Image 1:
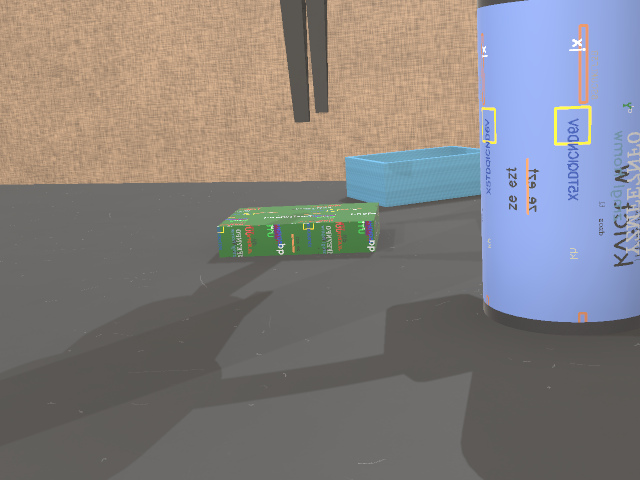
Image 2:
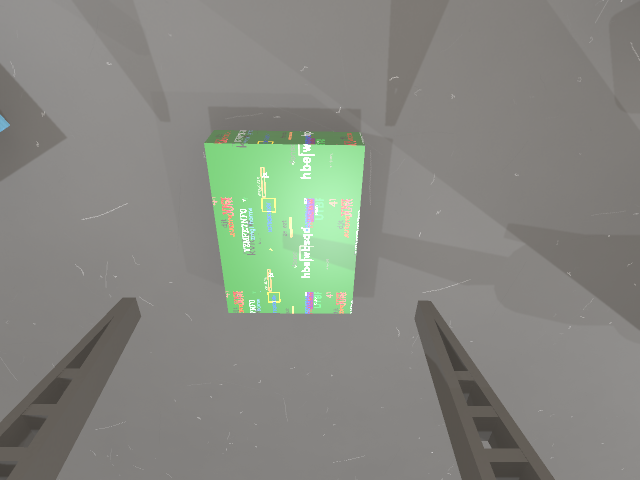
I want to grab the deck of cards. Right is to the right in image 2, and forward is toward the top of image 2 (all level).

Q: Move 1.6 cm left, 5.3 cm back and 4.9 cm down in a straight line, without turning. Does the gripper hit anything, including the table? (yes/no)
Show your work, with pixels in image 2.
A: Path of the gripper's tip: (278, 308) to (259, 321)
Height above the table: 7.3 cm to 2.4 cm
Nothing is in the way.
Answer: no
